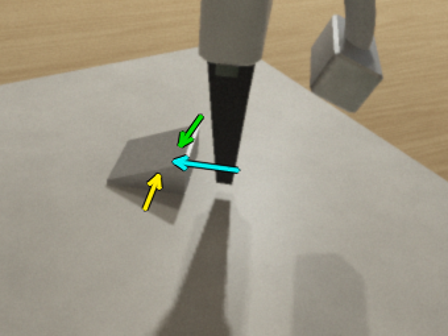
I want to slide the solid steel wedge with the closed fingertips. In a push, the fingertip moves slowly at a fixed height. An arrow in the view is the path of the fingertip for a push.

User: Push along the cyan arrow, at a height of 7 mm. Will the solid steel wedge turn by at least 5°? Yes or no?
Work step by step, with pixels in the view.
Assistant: The push goes from (237, 170) to (175, 161).
In the view, it goes mostly left.
The center of mass is at (164, 159).
The push's line passes through the center of mass.
Pushing left, through the center of mass, slides it with almost no turn.
Answer: No
